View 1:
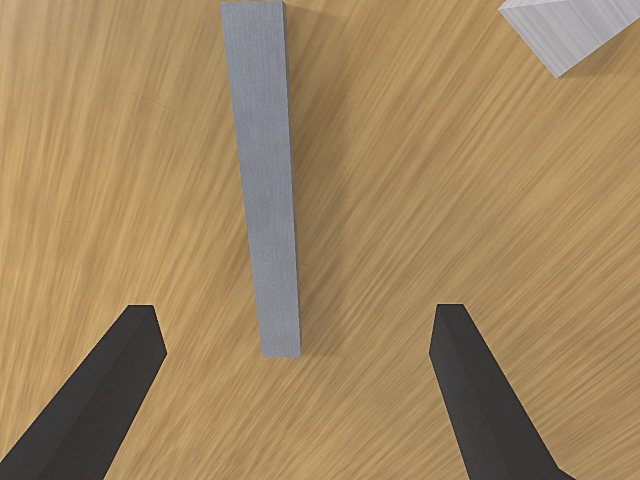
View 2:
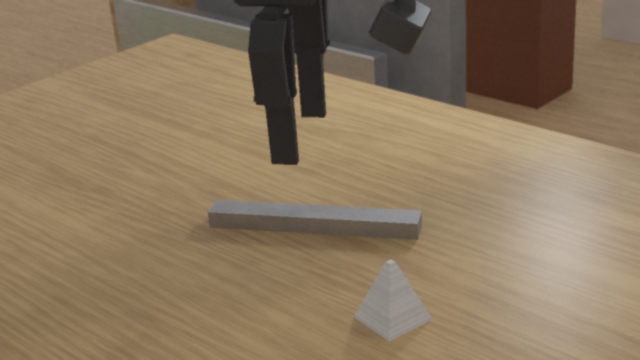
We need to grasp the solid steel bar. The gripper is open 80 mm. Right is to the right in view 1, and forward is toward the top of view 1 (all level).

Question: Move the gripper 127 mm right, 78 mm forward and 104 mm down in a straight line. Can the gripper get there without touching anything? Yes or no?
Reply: No
